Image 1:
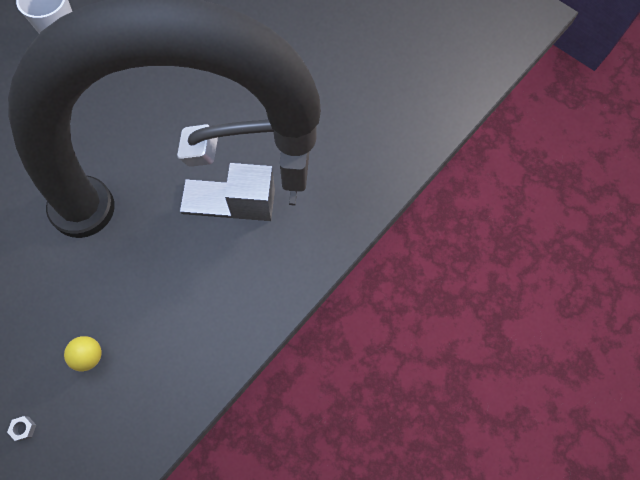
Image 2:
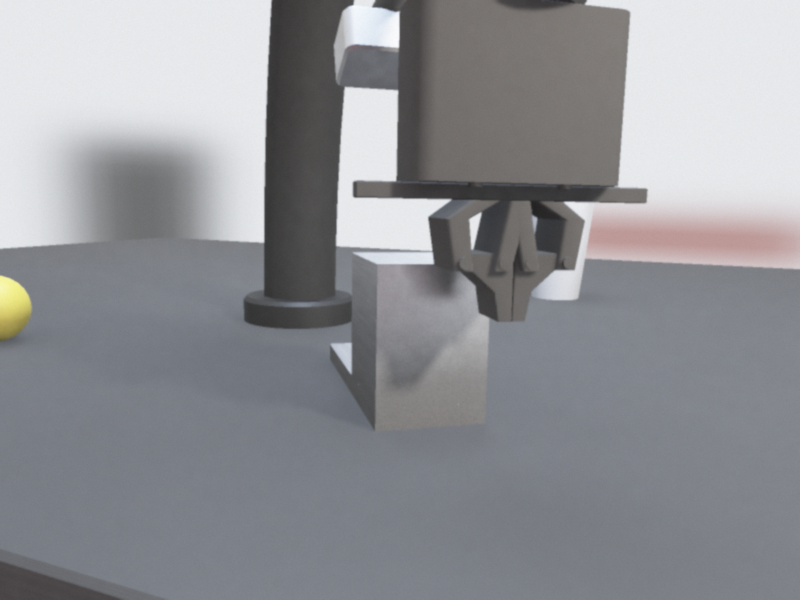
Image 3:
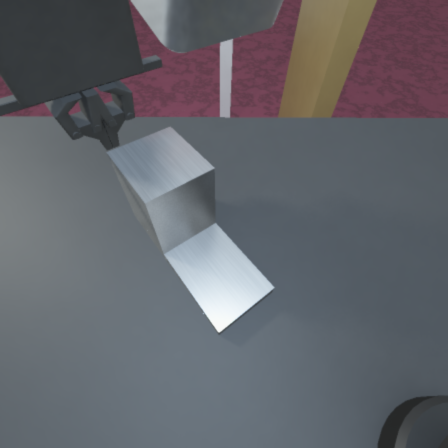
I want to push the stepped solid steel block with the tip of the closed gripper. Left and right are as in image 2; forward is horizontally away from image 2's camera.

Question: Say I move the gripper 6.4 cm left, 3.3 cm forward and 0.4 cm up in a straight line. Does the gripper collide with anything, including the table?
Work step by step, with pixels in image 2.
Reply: Path of the gripper's tip: [501, 317] to [340, 290]
Height above the table: 5.5 cm to 6.0 cm
After 3.8 cm, a finger hits the stepped solid steel block at [408, 263].
Answer: Yes.
